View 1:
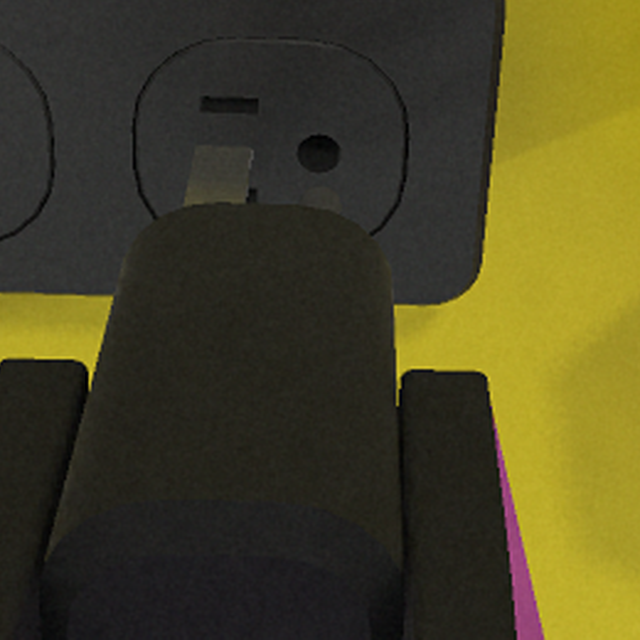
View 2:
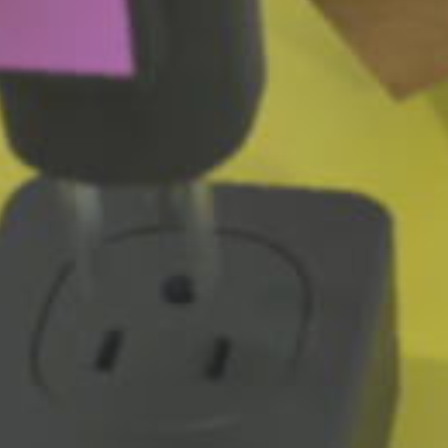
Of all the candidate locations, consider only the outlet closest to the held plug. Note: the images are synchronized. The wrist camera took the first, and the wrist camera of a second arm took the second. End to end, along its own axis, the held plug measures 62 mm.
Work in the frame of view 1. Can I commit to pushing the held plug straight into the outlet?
Yes. It's lined up and straight, so push it straight in.
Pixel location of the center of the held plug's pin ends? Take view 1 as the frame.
[268, 199]
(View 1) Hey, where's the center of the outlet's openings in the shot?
[270, 152]
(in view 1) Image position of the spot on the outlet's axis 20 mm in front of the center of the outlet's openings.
[260, 247]
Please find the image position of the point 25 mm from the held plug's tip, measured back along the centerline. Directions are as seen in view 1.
[254, 337]
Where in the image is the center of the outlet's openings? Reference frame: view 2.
[172, 323]
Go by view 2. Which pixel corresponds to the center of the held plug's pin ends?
[162, 252]
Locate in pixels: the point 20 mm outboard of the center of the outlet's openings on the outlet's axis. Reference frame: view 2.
[150, 186]
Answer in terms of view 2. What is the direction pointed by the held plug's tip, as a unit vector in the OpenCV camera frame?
[0.03, 0.64, 0.77]
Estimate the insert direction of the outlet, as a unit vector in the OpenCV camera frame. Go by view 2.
[0.03, 0.64, 0.77]
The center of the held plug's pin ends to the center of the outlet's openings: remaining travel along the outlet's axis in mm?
10.4 mm
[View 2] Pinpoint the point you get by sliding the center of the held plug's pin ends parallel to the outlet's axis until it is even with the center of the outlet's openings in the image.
[173, 321]
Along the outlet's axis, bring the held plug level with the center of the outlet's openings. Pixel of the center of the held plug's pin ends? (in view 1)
[273, 152]
